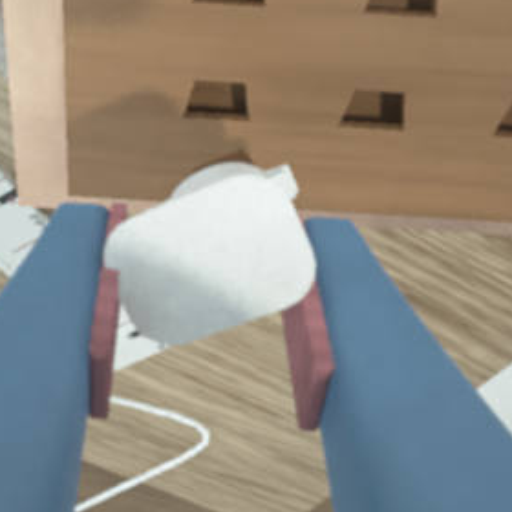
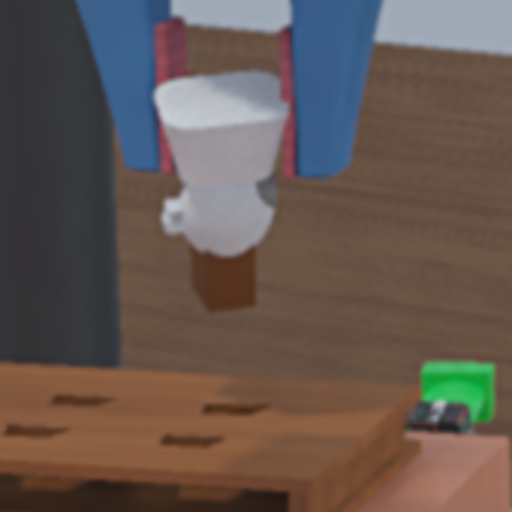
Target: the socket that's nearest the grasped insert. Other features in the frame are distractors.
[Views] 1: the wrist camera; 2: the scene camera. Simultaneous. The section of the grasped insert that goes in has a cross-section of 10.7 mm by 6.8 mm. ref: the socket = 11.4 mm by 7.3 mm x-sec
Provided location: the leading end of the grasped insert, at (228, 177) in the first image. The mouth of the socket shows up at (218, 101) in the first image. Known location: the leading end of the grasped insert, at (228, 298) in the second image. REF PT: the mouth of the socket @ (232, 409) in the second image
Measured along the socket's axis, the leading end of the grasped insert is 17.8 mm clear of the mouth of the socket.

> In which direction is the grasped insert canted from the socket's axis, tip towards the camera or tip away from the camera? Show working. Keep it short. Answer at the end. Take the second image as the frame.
If it were straight, the grasped insert would be seen about 78° from end-on
It's seen about 55° from end-on
Its rear end leans 78 - 55 = 23° towards the camera, so its tip points away from the camera
Answer: away

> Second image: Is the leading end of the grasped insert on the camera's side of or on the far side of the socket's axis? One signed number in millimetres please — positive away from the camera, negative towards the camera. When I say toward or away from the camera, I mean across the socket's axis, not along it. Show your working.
The second image: tip at (228, 298), socket at (232, 409)
The first image: tip at (228, 177), socket at (218, 101)
Let g be the gap along the axis, d the offset away from the second image's camera, and s the offset to the right in the second image
s ≈ -0.1 mm
In the second image it looks 18.1 mm out along the axis: 0.97 g + 0.24 d = 18.1
In the first image it looks 11.7 mm out along the axis: 0.5 g + 0.85 d + 0.16 s = 11.7
Solving: g = 17.8 mm, d = 3.3 mm
Answer: +3.3

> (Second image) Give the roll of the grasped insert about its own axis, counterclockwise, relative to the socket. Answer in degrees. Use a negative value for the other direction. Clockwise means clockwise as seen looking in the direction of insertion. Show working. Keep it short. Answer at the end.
Across its tip, its midline runs from (198, 302) to (257, 294)
Matched to the socket, that would run from (199, 293) to (256, 303)
So it's rolled about 30° counterclockwise
Answer: +30

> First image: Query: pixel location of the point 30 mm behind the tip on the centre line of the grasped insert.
(213, 238)

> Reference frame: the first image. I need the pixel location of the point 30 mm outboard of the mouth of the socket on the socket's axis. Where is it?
(225, 210)

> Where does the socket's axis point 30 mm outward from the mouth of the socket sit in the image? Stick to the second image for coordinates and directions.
(226, 228)

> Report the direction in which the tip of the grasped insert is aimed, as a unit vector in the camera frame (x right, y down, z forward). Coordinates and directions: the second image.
[-0.02, 0.75, 0.66]

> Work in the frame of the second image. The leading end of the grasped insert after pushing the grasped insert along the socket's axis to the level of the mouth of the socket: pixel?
(231, 404)

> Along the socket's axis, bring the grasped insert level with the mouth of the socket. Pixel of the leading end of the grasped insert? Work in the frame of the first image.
(223, 117)

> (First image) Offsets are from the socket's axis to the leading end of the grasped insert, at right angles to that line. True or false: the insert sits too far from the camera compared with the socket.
True

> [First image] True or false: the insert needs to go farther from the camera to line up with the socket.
False

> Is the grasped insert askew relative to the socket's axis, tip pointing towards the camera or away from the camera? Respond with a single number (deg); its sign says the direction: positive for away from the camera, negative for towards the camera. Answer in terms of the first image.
+23
